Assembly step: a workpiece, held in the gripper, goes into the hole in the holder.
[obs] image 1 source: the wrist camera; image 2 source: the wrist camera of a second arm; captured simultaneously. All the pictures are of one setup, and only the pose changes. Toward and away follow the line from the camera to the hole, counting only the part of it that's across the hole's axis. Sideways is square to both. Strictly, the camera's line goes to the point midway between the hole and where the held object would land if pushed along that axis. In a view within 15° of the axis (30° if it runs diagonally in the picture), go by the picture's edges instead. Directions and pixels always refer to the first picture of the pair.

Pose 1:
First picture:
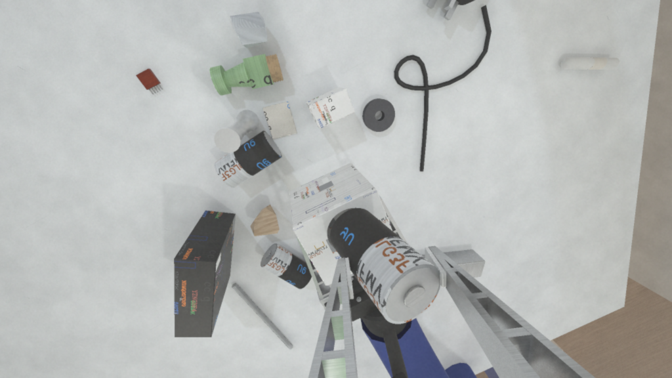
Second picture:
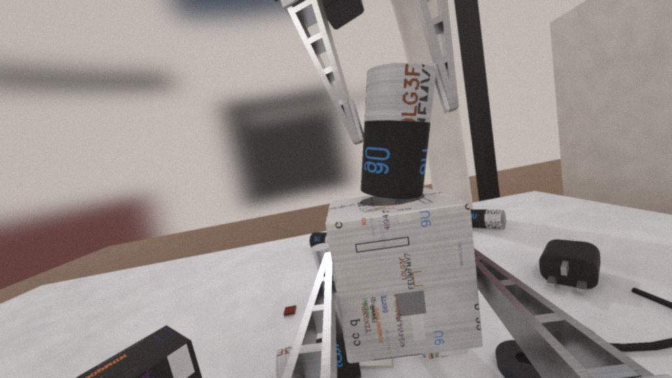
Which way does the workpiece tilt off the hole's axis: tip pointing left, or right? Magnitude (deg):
Left, 11°
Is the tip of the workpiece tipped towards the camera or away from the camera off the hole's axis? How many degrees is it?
Towards, 6°
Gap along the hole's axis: 3.3 mm

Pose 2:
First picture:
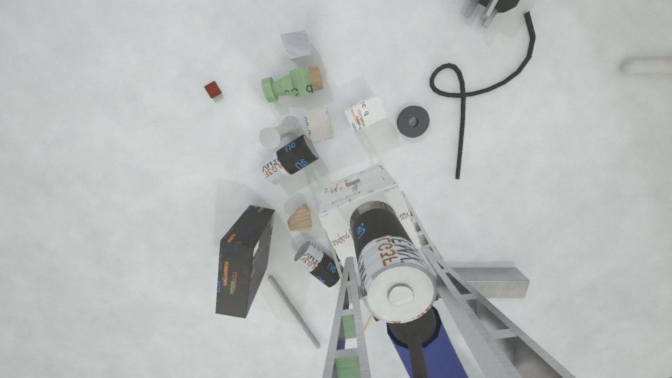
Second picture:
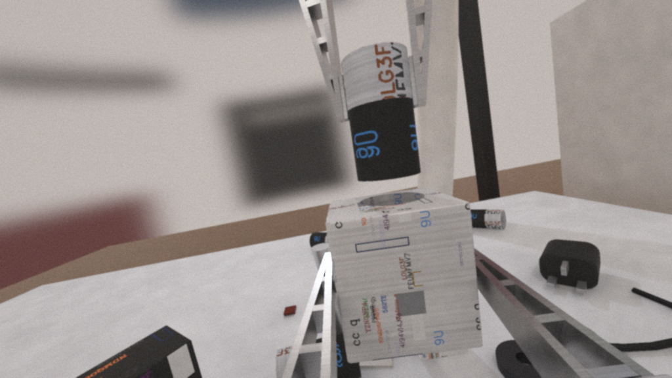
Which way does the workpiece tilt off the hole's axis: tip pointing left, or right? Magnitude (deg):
0°
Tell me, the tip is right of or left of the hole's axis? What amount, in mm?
0.0 mm
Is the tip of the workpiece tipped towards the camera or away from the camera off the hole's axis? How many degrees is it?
0°
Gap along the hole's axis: 11.9 mm

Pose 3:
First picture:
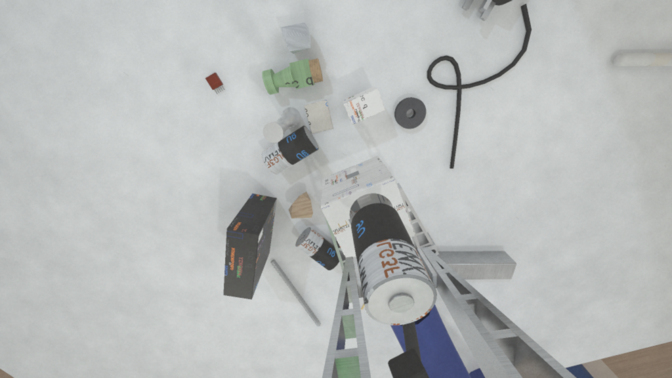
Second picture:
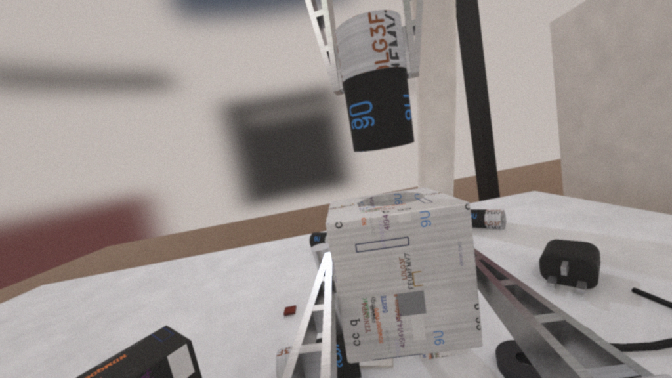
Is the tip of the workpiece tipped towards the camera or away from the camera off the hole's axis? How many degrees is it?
Towards, 5°
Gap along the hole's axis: 28.0 mm

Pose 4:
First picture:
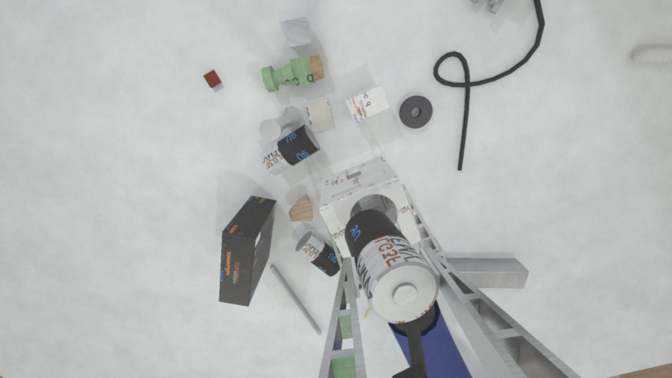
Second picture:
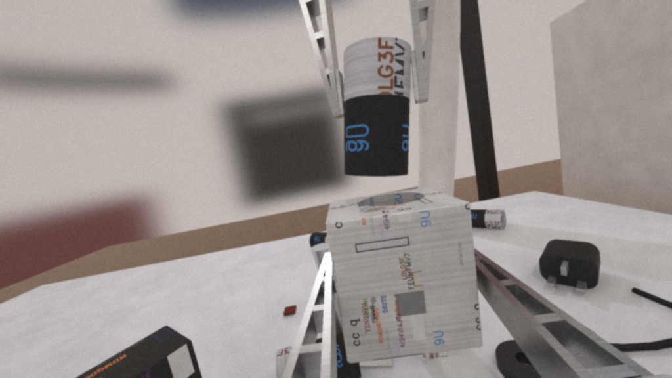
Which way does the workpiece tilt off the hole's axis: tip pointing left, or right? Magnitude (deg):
Left, 8°
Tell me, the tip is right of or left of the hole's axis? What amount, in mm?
Left, 6.7 mm
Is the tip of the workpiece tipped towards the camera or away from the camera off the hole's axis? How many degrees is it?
Away, 1°
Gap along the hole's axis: 14.3 mm
